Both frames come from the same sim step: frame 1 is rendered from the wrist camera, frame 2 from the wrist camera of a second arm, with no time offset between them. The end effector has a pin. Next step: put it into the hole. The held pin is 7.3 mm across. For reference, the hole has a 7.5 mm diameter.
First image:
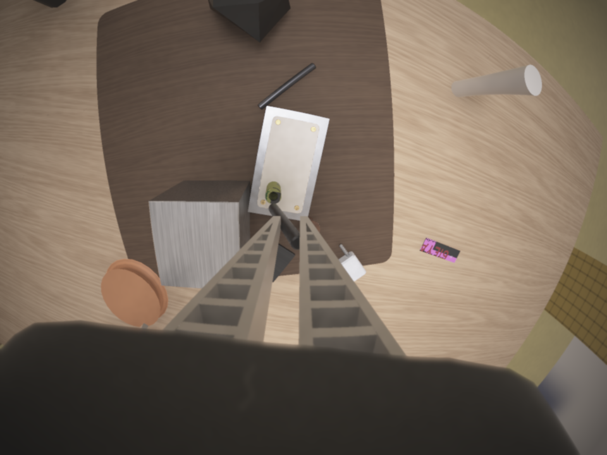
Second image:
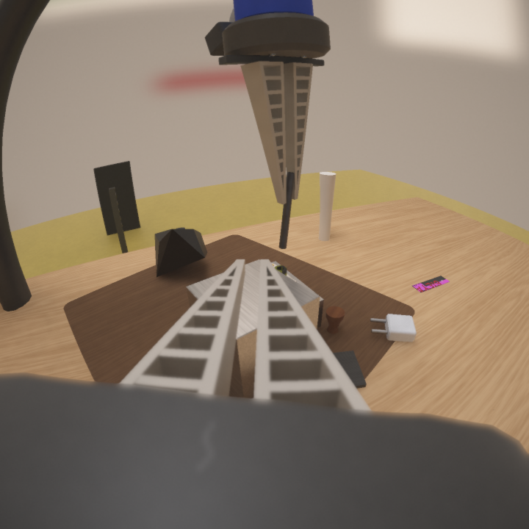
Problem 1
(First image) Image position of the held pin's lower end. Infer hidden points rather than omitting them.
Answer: (273, 208)
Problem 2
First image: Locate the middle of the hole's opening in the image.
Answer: (273, 196)
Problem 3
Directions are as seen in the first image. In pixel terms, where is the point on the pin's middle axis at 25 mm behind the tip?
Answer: (279, 217)
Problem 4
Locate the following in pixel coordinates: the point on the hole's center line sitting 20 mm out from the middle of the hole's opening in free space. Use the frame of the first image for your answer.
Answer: (273, 202)
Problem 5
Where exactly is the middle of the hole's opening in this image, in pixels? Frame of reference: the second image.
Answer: (280, 268)
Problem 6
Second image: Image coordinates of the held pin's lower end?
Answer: (282, 248)
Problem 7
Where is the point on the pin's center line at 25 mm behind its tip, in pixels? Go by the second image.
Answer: (285, 222)
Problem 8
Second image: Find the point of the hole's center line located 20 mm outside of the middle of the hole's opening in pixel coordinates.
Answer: (280, 250)
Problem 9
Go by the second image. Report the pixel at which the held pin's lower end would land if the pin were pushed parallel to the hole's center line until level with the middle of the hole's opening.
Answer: (282, 269)
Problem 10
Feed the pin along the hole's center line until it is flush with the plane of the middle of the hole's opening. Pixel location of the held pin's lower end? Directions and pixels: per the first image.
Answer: (273, 200)
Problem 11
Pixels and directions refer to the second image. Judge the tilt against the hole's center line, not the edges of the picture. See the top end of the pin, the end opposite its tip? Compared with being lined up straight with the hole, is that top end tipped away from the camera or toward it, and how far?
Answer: Away from the camera, 8 degrees.
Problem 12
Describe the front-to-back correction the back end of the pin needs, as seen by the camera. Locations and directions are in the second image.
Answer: Leaning toward the camera
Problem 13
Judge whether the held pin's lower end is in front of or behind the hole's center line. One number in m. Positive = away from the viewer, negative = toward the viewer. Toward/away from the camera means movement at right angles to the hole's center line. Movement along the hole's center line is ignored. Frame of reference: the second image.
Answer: -0.0022
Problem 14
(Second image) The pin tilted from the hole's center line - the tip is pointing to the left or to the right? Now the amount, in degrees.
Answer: 6° left
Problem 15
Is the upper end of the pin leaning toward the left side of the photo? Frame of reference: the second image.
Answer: No
